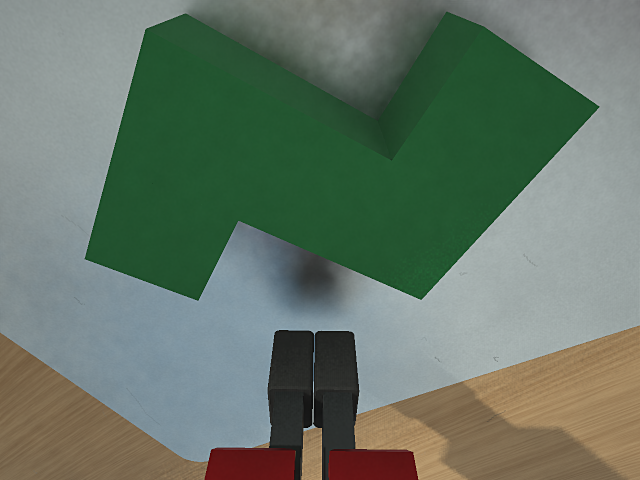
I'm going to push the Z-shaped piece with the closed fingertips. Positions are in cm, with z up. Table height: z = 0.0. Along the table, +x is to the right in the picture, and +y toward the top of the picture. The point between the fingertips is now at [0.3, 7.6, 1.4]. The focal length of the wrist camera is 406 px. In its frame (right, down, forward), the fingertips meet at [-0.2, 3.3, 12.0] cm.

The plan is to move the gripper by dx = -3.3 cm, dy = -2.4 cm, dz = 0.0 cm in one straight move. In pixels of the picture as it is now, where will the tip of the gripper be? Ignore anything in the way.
[214, 398]

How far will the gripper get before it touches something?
All the way
